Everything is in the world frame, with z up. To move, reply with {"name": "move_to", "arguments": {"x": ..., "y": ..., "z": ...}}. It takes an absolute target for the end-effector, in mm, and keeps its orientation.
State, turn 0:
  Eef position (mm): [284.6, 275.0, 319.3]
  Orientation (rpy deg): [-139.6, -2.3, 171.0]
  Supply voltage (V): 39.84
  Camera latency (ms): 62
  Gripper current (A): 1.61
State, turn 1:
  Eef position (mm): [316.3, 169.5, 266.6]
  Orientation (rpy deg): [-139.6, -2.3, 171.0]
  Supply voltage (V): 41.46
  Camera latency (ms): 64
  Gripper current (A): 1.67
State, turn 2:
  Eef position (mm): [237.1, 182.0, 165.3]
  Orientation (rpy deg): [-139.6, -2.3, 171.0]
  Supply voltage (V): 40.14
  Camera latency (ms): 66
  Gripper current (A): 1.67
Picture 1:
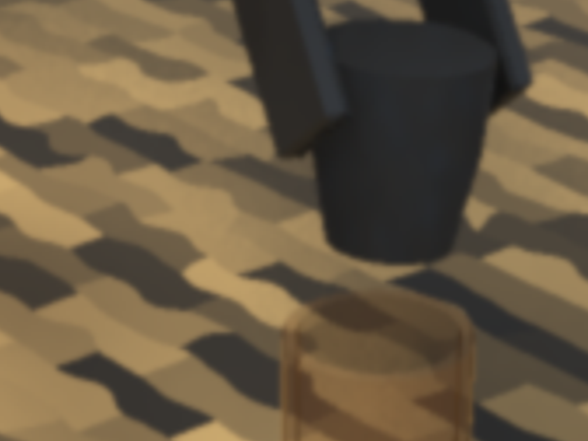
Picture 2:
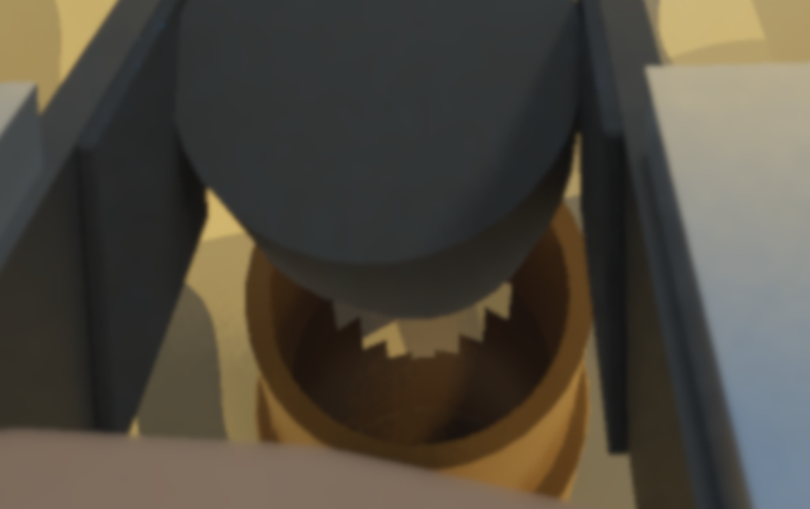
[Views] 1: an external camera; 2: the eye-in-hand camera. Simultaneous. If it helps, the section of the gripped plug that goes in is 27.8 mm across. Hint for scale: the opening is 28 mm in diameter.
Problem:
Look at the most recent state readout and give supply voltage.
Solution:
40.14 V

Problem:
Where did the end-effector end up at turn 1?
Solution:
[316.3, 169.5, 266.6]

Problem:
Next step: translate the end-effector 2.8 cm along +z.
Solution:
{"name": "move_to", "arguments": {"x": 237.1, "y": 182.0, "z": 193.3}}
